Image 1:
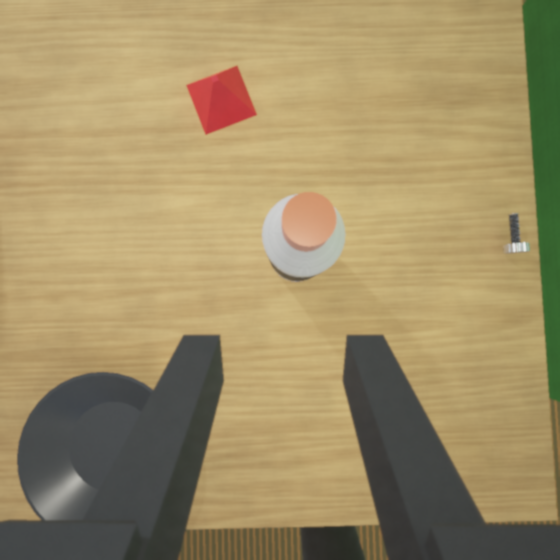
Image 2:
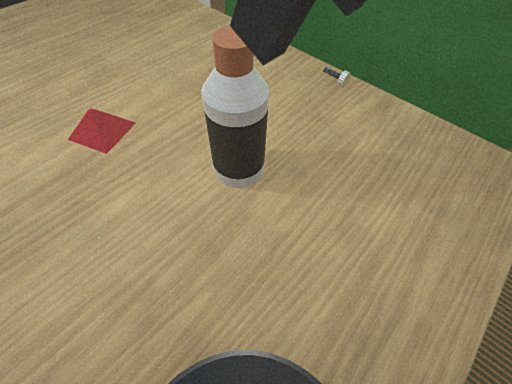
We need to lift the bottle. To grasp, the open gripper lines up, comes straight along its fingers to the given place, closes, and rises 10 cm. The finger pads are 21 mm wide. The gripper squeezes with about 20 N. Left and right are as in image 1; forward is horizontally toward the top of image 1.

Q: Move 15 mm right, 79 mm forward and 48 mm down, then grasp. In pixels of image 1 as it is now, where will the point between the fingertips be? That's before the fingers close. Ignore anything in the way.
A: (310, 193)

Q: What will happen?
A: It's held firmly, and lifts cleanly.
